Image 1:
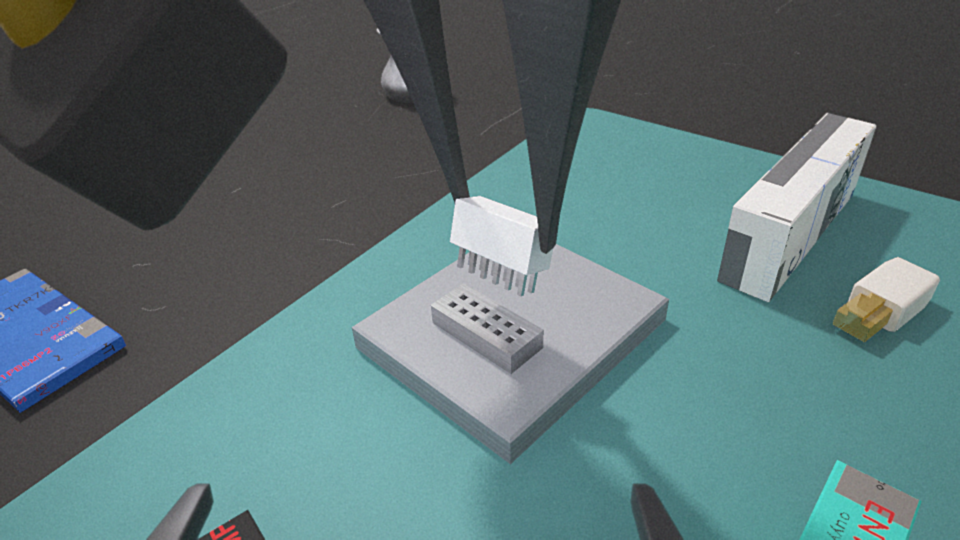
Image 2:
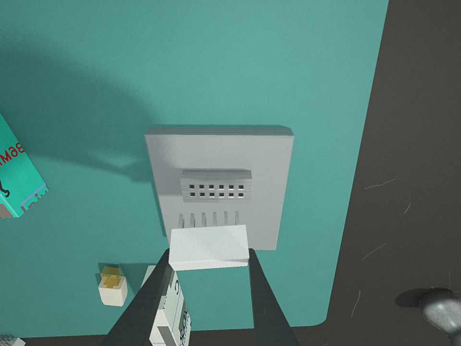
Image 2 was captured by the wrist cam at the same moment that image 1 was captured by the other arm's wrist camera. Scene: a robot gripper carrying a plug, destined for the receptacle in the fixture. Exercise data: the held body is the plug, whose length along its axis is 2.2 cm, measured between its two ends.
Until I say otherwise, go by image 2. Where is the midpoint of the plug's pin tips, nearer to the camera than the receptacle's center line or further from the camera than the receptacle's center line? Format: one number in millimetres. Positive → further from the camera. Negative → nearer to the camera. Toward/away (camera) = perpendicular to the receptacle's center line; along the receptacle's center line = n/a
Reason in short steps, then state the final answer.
Image 2: leading end at [209, 215], receptacle at [216, 191]
Image 1: leading end at [494, 279], receptacle at [485, 317]
Let g be the gap along the axis, d the offset away from image 2's camera, and s the offset to the right in image 2
s ≈ -2.0 mm
In image 2 it looks 11.6 mm out along the axis: 0.62 g + 0.79 d + 0.01 s = 11.6
In image 1 it looks 3.2 mm across the axis (right is positive): 0.79 d - 0.61 s = 3.2
Solving: g = 15.5 mm, d = 2.5 mm
Answer: +2.5
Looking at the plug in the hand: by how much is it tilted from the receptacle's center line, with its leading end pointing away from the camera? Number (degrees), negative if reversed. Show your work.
If it were straight, the plug would be seen about 44° from end-on
It's seen about 64° from end-on
Its rear end leans 64 - 44 = 20° further from the camera, so its leading end points nearer to the camera
Answer: -20
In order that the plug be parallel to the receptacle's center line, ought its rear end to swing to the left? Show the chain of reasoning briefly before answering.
Leading end at [209, 215]
20 mm back along its center line: [210, 259]
If it were straight, that would be at [204, 250]
The difference has a component of 6.3 px to the right
At about 2.47 px/mm, that's 6.3 / 2.47 = 2.6 mm
Its rear end leans asin(2.6 / 20) = 7° that way, so its leading end points to the left
Answer: Yes
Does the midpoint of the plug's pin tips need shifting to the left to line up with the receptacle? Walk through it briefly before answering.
Leading end at [209, 215], receptacle at [216, 191]
Gap along the axis ≈ 15.6 mm
Pushed straight in, it lands at [212, 194]
Its miss has a component of 3.9 px to the left
Scale that way ≈ 1.93 px/mm
Offset = 3.9 / 1.93 = 2.0 mm
Answer: No
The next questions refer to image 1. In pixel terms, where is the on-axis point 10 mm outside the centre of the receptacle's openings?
[484, 293]
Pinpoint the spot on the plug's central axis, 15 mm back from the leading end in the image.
[501, 234]
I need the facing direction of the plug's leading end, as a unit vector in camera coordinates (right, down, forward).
[-0.15, 0.94, 0.32]
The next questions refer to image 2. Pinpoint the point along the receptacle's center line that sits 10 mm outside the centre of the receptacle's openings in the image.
[215, 203]
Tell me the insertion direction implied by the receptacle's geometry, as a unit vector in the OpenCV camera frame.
[0.02, -0.55, 0.84]
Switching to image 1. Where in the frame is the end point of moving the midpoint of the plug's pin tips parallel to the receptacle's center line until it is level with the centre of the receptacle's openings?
[495, 316]
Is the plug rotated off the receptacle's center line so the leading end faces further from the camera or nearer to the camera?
Nearer
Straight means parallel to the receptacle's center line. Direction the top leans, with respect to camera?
Away from the camera.
